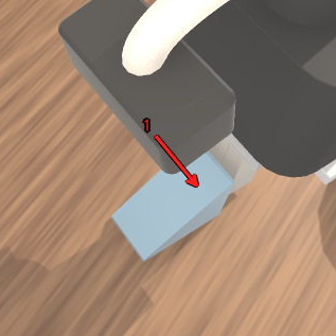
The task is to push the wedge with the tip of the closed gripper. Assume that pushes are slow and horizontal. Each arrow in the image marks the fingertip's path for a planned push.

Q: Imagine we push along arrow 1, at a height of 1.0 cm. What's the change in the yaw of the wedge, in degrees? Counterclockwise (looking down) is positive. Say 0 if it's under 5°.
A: -28
